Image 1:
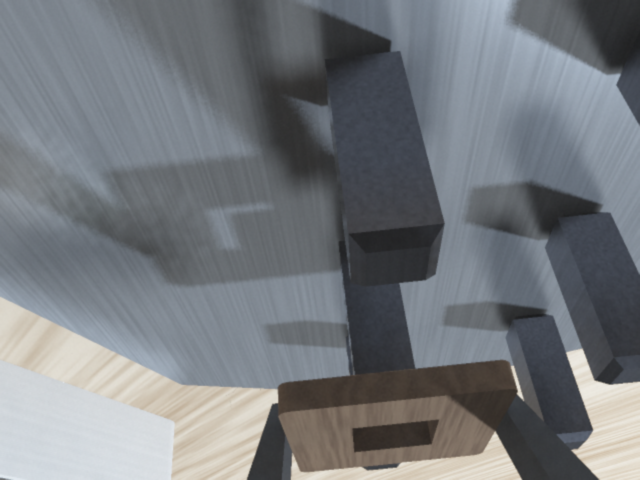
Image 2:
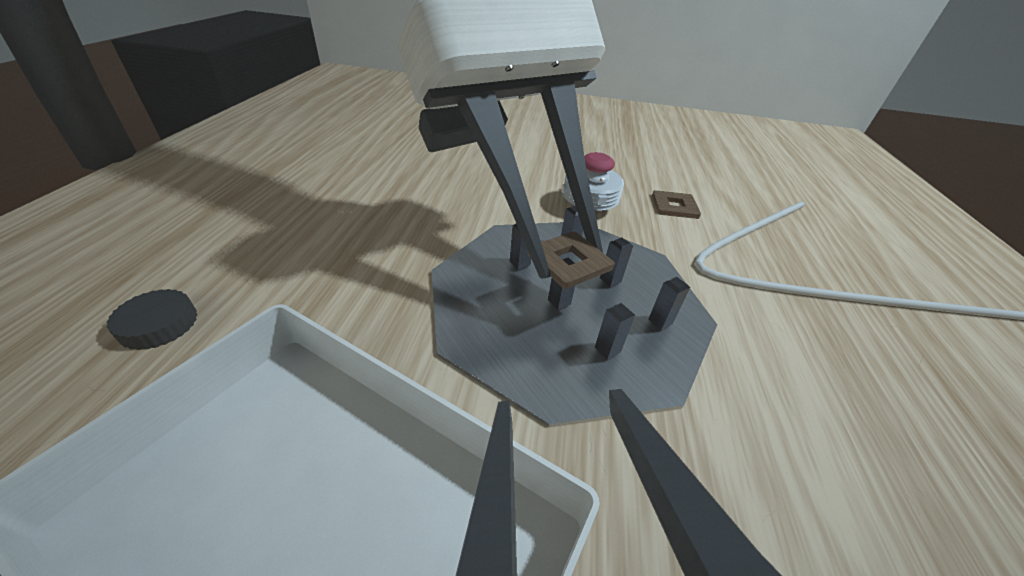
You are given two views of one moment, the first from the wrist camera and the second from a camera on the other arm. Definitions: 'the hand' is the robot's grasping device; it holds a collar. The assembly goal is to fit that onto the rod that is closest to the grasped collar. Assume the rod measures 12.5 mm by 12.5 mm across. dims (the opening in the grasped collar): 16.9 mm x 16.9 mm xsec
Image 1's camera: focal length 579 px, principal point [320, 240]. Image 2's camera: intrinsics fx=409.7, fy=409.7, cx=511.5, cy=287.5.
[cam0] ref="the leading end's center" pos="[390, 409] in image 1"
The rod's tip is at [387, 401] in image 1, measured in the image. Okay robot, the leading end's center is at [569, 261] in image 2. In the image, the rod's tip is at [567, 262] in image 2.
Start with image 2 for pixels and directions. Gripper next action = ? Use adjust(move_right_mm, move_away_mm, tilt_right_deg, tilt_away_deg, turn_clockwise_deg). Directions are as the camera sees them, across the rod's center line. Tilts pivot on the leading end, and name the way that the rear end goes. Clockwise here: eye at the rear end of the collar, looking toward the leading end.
adjust(-1.3, 0.6, 0, 0, 0)
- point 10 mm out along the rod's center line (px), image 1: [394, 450]
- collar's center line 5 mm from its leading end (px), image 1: [393, 433]
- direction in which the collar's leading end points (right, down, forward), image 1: [-0.08, -0.81, 0.58]
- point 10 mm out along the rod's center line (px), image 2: [569, 250]
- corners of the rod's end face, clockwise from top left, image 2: [558, 260], [568, 257], [576, 263], [566, 267]
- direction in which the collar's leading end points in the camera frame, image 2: [-0.07, 0.74, 0.66]
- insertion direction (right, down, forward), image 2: [-0.07, 0.74, 0.66]
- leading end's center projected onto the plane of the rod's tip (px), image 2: [569, 263]
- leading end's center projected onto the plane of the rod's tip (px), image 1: [389, 403]
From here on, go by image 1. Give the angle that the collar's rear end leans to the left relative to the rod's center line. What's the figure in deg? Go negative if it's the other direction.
0
